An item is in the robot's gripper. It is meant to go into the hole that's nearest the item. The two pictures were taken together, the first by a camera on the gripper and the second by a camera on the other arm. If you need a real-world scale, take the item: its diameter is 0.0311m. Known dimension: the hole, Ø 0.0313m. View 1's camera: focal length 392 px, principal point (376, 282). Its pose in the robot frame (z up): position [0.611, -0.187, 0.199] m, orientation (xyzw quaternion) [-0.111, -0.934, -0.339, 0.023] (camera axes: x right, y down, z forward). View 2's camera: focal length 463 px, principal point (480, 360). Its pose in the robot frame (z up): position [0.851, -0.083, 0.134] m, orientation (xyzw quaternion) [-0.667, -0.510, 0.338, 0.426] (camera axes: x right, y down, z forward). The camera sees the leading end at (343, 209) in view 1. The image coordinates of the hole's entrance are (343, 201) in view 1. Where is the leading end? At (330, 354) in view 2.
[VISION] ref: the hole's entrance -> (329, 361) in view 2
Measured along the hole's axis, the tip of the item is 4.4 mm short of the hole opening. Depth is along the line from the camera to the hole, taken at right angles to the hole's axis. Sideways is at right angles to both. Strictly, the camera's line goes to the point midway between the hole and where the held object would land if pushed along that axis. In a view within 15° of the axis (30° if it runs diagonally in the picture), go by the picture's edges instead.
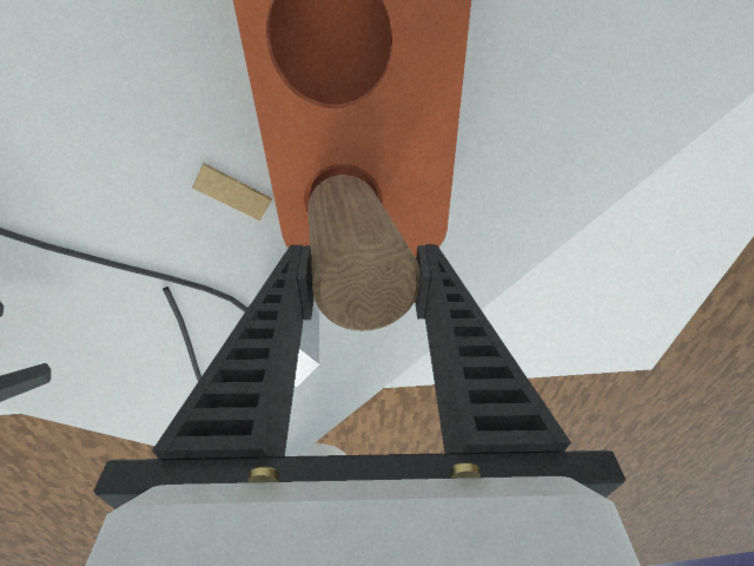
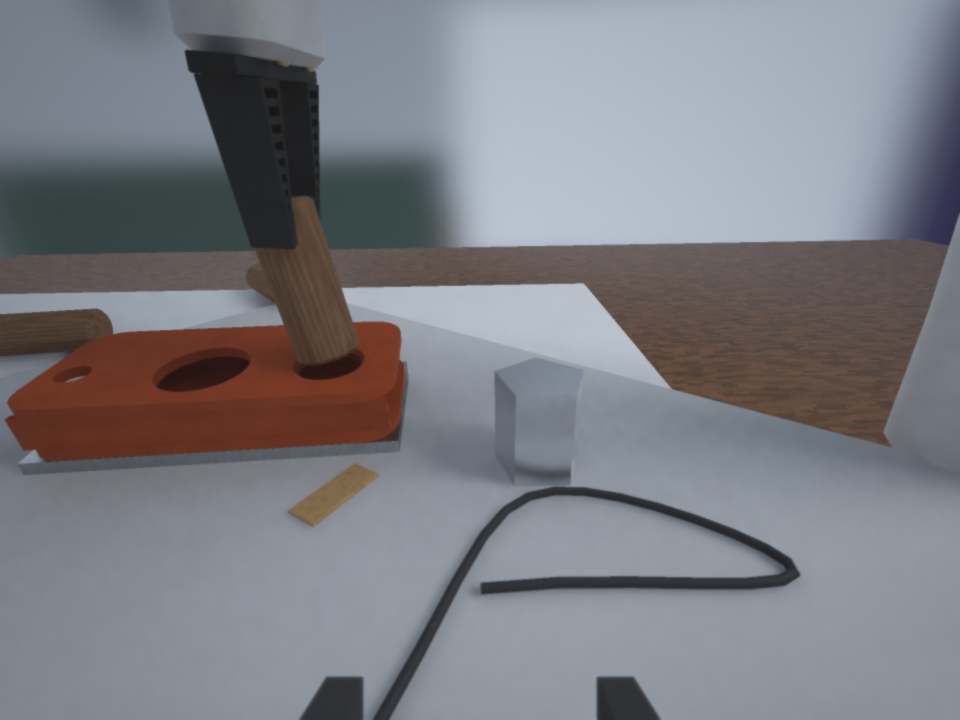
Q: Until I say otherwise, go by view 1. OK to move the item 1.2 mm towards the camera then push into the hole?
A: Not yet. Tilt the item's back end 7 degrees left and 12 degrees away from the camera, pivoting on its leading end. Then make that move, and push it straight in.
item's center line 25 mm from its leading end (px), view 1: (349, 228)
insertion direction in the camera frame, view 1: [-0.03, -0.63, 0.77]
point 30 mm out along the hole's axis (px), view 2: (318, 307)
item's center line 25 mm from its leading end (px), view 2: (313, 307)
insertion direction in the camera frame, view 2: [0.01, 0.87, 0.49]
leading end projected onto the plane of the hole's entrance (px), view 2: (331, 361)
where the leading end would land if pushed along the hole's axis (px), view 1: (343, 204)
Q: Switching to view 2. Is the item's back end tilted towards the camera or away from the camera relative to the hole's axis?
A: away
